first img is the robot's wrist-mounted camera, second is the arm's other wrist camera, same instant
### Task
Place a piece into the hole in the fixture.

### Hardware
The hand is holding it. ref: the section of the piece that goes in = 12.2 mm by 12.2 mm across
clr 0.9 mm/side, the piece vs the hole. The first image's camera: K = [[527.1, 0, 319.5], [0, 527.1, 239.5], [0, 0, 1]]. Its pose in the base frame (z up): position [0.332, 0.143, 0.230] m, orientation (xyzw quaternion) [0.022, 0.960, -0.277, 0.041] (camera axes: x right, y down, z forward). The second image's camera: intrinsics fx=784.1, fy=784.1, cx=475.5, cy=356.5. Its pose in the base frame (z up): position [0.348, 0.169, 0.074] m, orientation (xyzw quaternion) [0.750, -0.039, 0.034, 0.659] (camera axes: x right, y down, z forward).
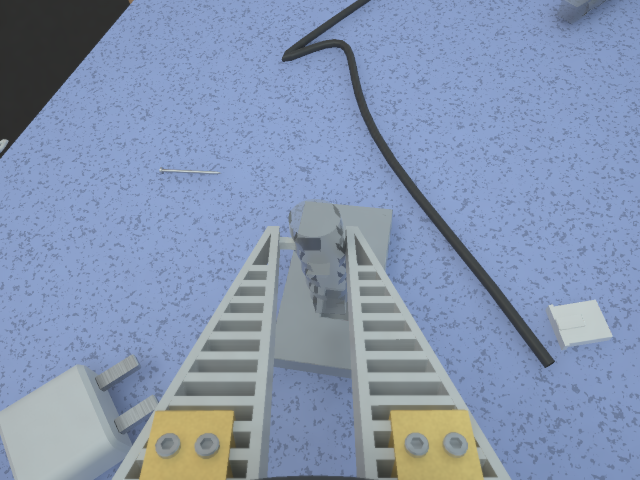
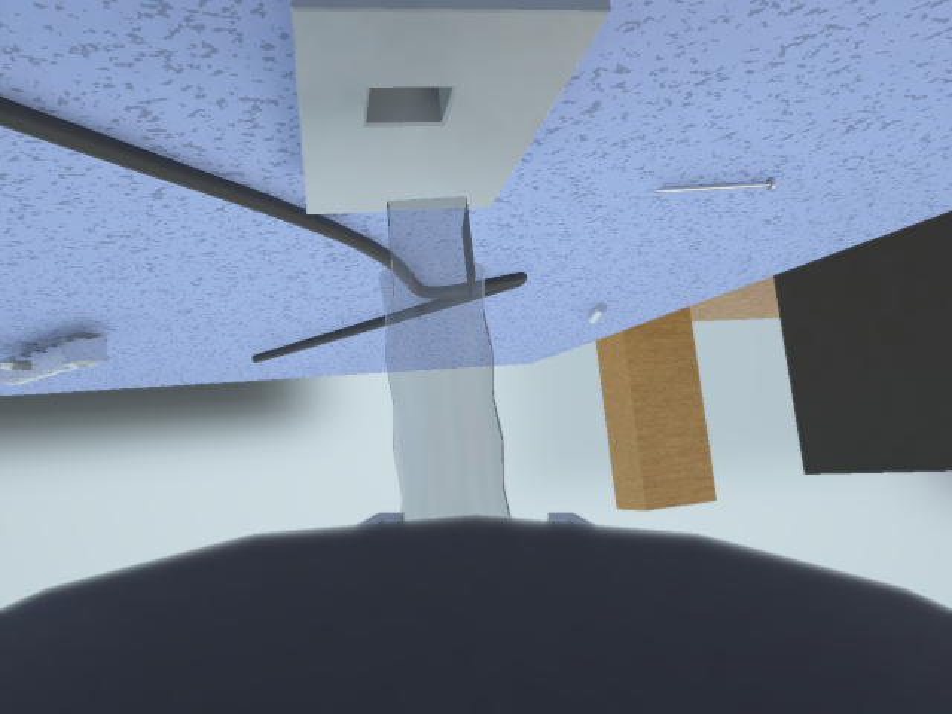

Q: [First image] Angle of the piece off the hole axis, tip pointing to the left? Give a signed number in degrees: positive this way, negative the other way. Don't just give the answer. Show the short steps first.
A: Tip at (332, 300)
50 mm back along its center line: (320, 248)
If it were straight, that would be at (321, 234)
The difference has a component of 2.5 px to the left
At about 3.05 px/mm, that's 2.5 / 3.05 = 0.8 mm
Its tail end leans asin(0.8 / 50) = 1° that way, so its tip points to the right
Answer: -1
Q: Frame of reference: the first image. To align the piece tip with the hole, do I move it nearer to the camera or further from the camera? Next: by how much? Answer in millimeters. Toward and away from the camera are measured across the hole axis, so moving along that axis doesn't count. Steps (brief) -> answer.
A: The first image: tip at (332, 300), hole at (338, 304)
The second image: tip at (425, 214), hole at (408, 108)
Let g be the gap along the axis, d the offset away from the first image's camera, and s the offset to the right in the first image
s ≈ -2.4 mm
In the first image it looks 2.0 mm out along the axis: 0.43 g + 0.9 d + 0.01 s = 2.0
In the second image it looks 16.3 mm out along the axis: 0.9 g + 0.42 d + 0.07 s = 16.3
Solving: g = 22.2 mm, d = -8.4 mm
Answer: Further, 8.4 mm
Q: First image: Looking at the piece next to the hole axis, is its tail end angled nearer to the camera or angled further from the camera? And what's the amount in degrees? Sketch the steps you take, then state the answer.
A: If it were straight, the piece would be seen about 26° from end-on
It's seen about 20° from end-on
Its tail end leans 26 - 20 = 6° nearer to the camera, so its tip points further from the camera
Answer: Nearer, 6 deg
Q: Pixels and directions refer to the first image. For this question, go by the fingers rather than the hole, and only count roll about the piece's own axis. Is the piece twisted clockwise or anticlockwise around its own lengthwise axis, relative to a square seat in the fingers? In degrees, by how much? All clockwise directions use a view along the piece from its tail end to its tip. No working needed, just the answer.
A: Clockwise, 5 deg
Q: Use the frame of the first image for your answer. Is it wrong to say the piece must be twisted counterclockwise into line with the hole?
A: Yes
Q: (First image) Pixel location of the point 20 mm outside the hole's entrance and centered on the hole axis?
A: (335, 283)
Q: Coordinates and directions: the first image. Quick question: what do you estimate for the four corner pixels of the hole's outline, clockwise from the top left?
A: (326, 288), (355, 292), (351, 320), (320, 316)
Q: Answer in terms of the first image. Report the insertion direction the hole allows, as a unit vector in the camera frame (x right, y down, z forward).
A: [0.09, 0.53, 0.84]
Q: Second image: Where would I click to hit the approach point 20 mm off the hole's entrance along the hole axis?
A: (419, 218)
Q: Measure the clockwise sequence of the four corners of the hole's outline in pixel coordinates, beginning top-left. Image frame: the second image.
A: (370, 89), (454, 88), (442, 124), (366, 126)
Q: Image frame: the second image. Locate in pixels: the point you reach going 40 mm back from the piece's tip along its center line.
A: (450, 464)
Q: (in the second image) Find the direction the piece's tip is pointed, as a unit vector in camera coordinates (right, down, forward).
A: [-0.11, -0.97, 0.23]
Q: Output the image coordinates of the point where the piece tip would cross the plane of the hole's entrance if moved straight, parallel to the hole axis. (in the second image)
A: (412, 84)
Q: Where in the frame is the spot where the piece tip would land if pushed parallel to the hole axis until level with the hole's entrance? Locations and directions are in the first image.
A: (335, 321)
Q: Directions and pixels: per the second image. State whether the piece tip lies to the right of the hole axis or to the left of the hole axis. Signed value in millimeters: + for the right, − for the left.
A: +1.1
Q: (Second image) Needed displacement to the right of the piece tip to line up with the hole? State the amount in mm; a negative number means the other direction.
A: -1.1
